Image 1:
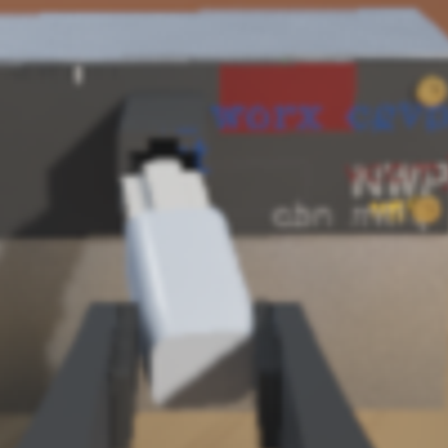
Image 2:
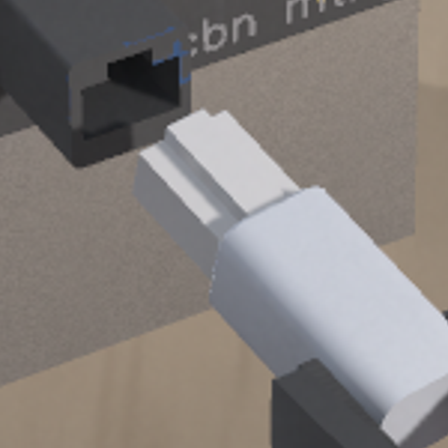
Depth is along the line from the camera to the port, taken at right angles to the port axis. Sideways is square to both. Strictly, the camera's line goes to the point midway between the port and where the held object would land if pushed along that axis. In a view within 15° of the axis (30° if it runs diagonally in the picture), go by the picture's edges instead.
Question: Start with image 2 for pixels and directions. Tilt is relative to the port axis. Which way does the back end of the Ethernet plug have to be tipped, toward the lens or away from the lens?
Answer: Toward the lens

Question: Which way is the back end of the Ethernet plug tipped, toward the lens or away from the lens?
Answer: Away from the lens

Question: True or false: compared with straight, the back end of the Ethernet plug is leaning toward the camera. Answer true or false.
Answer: false
